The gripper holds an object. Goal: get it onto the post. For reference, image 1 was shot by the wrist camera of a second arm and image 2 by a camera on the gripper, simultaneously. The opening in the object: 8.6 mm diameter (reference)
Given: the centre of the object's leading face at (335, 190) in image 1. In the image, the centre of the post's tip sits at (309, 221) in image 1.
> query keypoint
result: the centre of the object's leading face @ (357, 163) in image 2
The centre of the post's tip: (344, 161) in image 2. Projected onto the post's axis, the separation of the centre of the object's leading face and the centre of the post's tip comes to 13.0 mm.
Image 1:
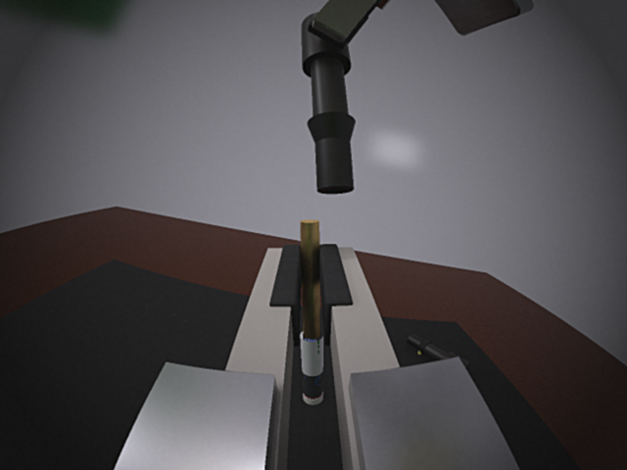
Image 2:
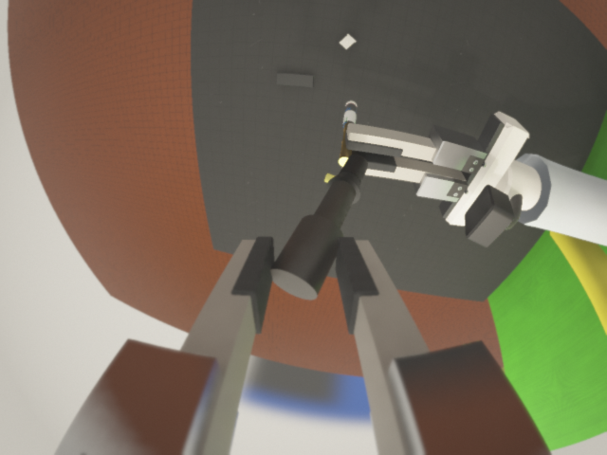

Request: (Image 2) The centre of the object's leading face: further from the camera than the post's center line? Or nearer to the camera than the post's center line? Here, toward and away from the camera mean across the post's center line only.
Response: nearer

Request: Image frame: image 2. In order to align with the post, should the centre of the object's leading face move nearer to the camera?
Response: no

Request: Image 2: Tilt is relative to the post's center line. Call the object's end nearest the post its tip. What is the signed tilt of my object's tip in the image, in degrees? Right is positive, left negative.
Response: 14°

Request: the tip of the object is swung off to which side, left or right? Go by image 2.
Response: right
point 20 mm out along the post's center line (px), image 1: (309, 173)
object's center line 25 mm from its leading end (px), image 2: (345, 186)
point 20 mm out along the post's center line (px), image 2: (342, 179)
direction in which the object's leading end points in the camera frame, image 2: [0.43, -0.72, 0.55]
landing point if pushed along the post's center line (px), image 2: (358, 152)
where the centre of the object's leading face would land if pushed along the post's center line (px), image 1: (335, 223)
